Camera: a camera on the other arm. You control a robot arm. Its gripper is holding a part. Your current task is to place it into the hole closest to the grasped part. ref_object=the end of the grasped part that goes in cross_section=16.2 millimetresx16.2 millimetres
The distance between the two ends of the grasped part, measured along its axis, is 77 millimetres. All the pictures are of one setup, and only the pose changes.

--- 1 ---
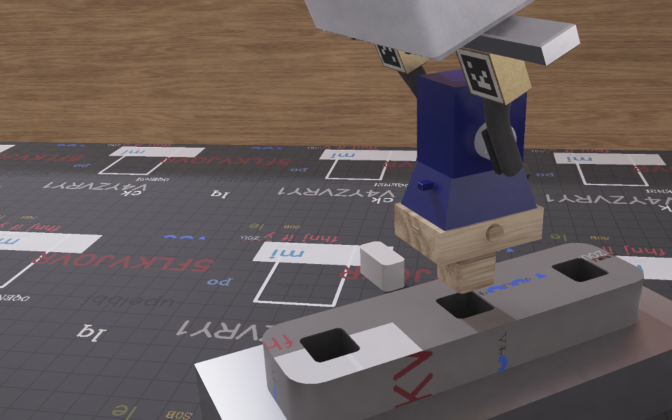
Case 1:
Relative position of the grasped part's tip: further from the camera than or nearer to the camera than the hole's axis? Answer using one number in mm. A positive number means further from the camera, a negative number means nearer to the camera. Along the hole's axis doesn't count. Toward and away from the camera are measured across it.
0.0
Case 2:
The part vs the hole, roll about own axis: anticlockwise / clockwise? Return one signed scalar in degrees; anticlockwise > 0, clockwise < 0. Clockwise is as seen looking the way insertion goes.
0
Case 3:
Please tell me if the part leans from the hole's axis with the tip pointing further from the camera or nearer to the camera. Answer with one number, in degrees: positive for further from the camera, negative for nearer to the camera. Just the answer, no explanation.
0
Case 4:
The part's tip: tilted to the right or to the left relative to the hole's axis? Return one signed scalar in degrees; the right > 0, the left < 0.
0
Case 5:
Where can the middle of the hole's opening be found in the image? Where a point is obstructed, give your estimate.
(464, 304)
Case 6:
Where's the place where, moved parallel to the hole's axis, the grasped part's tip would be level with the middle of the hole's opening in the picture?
(464, 304)

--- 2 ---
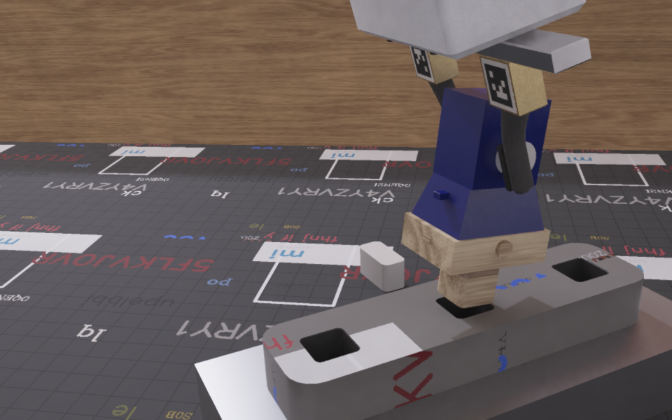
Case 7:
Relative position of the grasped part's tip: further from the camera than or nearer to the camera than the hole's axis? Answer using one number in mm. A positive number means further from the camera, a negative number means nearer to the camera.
0.0
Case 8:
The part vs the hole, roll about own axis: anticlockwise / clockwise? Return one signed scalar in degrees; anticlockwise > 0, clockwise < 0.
2
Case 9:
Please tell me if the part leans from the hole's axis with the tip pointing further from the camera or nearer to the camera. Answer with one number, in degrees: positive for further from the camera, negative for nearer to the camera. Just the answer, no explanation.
-5
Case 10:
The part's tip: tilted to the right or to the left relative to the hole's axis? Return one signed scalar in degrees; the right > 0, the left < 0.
-7
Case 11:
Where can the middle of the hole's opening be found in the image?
(464, 304)
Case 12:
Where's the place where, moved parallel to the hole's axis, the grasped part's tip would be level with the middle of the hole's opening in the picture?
(464, 304)

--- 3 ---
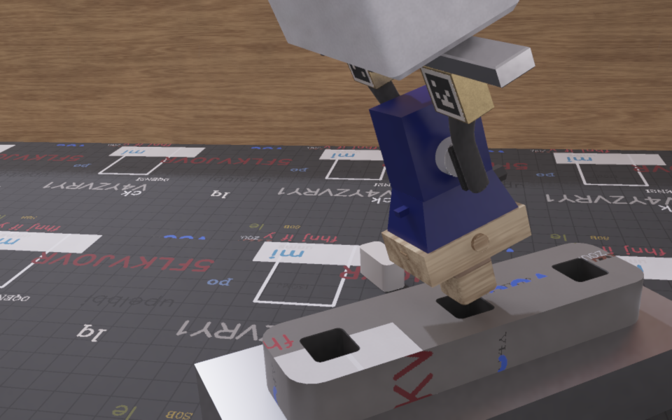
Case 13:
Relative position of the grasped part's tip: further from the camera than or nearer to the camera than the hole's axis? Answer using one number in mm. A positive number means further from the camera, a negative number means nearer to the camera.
1.0
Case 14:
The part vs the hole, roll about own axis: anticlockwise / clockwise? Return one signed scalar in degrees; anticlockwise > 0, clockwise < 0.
0
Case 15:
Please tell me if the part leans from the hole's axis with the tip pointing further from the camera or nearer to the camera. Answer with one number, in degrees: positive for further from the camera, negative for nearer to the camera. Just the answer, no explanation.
4
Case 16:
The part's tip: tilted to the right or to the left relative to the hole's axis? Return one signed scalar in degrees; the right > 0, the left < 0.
14
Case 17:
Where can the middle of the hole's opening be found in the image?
(464, 304)
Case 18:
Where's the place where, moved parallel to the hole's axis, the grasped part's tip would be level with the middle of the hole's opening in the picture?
(468, 302)

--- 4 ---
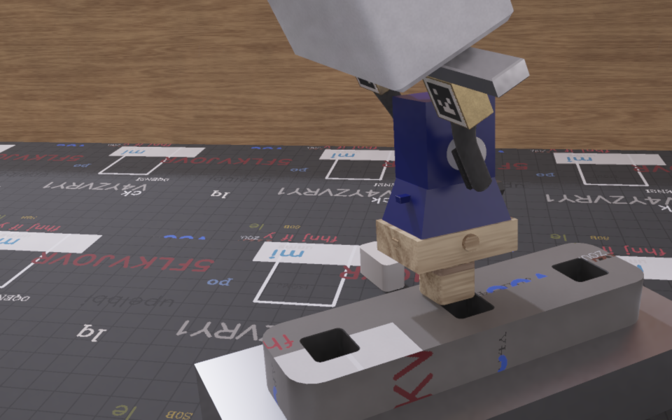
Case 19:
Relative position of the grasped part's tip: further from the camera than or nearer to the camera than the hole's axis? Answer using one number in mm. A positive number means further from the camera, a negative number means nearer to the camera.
5.0
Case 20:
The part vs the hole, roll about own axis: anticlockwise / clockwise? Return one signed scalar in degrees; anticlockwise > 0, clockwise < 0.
0
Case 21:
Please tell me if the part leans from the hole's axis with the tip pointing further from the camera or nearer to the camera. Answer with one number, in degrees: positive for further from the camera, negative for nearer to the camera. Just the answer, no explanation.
-6
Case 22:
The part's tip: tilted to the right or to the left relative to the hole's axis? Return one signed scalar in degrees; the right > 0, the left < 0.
2
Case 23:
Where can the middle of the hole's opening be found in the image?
(464, 304)
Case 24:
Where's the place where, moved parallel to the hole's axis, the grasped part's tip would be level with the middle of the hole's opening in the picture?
(446, 296)

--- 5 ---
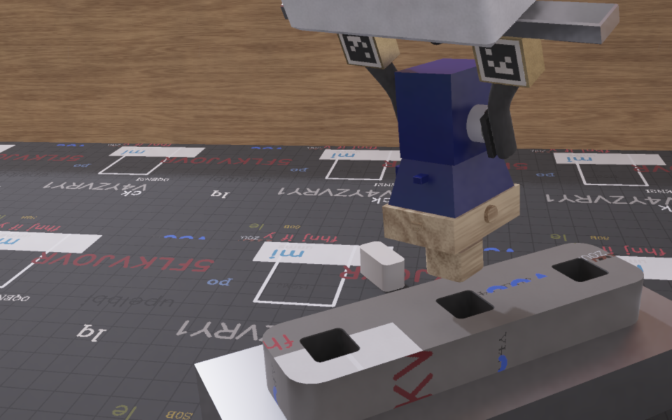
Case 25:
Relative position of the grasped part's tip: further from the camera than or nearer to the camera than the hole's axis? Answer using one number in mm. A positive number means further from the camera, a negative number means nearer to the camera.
3.0
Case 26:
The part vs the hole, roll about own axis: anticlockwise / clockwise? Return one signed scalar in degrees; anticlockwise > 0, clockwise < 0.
22
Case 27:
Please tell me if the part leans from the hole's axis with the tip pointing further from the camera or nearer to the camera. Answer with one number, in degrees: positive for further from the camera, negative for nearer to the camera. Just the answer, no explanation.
-2
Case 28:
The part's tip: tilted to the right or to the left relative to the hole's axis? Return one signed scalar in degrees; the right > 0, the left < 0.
3
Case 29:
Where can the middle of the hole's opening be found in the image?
(464, 304)
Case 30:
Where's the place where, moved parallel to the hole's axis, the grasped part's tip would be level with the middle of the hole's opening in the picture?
(454, 299)

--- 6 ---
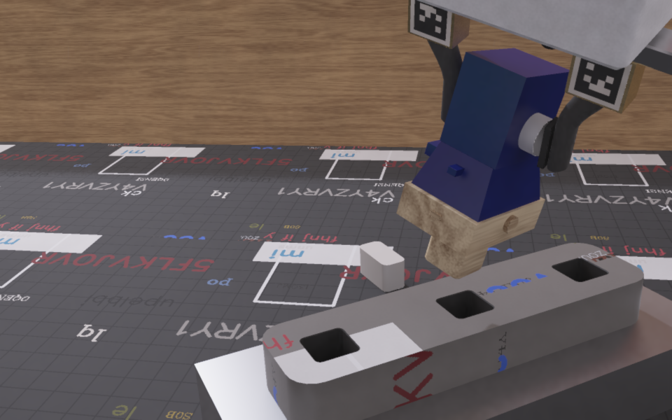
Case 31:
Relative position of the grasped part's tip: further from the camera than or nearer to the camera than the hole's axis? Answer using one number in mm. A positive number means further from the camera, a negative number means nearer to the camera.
-3.3
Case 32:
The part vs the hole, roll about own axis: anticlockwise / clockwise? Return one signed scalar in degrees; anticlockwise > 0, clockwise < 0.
19
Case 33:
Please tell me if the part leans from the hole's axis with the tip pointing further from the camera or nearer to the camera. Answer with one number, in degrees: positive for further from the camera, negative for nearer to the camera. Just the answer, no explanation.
3
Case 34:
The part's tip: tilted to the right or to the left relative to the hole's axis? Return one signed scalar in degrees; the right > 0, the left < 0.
-15
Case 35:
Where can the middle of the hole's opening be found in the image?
(464, 304)
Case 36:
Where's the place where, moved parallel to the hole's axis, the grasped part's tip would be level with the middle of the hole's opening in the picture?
(451, 307)

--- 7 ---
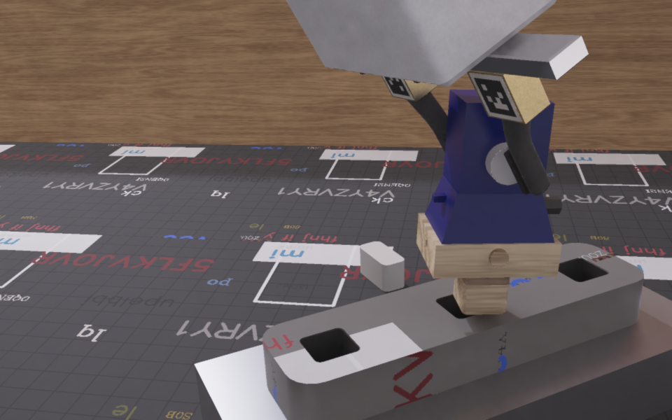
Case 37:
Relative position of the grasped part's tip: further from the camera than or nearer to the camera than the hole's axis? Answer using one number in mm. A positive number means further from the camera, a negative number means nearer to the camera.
-6.6
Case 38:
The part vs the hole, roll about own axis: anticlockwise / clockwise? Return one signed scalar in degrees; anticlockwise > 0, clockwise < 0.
-21
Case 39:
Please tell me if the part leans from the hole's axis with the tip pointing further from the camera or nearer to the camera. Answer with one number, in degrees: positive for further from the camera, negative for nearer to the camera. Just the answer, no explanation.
-3
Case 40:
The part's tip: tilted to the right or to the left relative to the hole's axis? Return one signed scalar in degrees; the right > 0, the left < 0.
-3
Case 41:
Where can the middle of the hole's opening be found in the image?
(464, 304)
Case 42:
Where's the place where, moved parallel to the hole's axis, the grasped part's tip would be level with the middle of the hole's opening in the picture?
(478, 313)

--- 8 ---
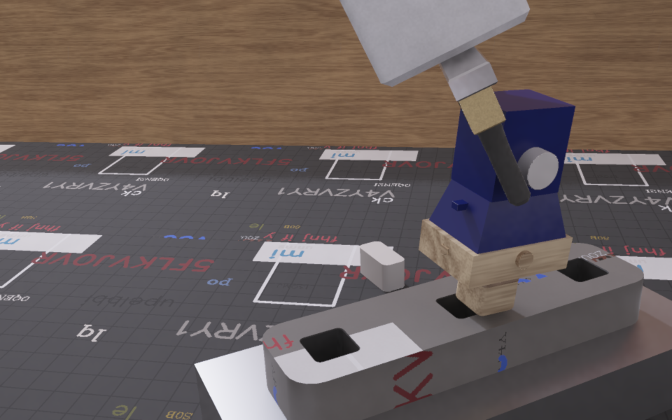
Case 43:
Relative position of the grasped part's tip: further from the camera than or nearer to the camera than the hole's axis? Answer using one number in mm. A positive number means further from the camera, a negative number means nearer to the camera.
-3.5
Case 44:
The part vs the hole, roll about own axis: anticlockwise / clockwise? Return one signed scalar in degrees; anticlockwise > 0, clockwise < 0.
1
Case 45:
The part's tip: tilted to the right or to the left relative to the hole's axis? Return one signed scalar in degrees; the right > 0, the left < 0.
-6
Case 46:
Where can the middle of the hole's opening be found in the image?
(464, 304)
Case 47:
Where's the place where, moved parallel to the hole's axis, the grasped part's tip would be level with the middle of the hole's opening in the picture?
(483, 309)
